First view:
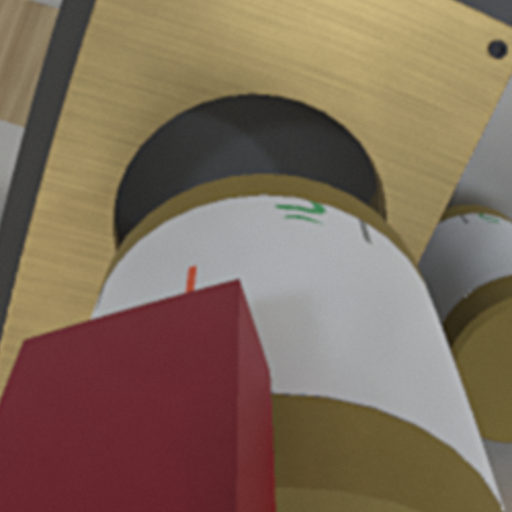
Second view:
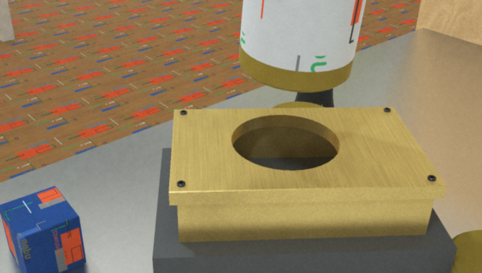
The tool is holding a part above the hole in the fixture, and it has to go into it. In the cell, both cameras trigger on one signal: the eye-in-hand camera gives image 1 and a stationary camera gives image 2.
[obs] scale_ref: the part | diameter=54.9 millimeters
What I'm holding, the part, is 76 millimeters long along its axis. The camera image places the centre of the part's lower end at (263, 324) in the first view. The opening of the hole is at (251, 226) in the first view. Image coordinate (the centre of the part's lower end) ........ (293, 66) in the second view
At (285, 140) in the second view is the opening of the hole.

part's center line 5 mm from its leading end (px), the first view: (263, 339)
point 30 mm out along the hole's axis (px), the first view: (264, 287)
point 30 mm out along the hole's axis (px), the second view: (289, 89)
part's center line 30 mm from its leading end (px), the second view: (302, 8)
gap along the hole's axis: 42.5 mm
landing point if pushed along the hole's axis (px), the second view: (287, 141)
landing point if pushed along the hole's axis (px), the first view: (243, 229)
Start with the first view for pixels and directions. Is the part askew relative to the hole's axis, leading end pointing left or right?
right
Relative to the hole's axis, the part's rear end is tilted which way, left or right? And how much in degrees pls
left, 5 degrees
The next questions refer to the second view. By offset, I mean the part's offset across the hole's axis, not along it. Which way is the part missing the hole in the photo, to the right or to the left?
It's missing it to the right.
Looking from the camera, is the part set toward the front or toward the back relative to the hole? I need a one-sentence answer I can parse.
It is set toward the front.
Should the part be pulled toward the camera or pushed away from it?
pushed
